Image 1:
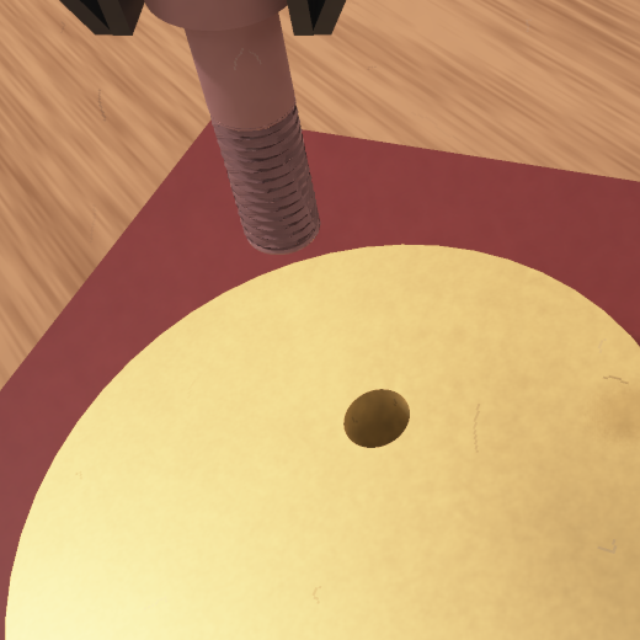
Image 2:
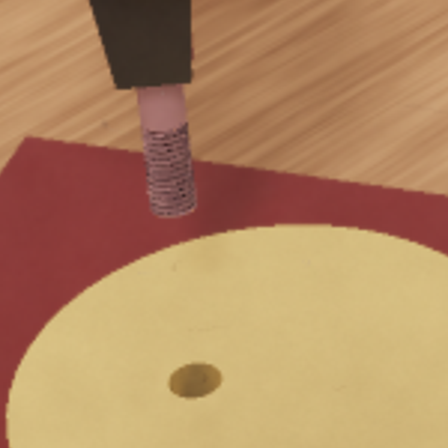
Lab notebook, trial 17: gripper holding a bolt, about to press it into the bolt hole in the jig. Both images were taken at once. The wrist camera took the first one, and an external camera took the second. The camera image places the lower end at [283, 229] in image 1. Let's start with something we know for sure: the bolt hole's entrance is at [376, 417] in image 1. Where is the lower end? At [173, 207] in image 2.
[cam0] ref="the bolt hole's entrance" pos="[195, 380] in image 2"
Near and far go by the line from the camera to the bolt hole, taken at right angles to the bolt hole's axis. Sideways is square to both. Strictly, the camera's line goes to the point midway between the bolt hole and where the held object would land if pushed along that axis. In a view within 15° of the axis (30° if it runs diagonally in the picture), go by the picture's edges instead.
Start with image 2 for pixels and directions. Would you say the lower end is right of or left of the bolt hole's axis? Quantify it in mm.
0.2 mm left

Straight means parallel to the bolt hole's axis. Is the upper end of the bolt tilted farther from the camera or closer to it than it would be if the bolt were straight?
farther

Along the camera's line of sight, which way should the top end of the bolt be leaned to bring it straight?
Toward the camera
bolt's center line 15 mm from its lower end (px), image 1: [254, 113]
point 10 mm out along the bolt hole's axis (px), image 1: [357, 378]
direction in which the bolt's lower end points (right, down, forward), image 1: [0.00, 0.58, 0.81]
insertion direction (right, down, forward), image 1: [0.17, 0.57, 0.80]
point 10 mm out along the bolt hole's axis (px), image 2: [190, 336]
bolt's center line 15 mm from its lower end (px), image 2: [164, 128]
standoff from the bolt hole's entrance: 38.3 mm
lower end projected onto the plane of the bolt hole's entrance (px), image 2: [194, 380]
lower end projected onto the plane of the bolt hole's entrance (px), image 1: [376, 416]
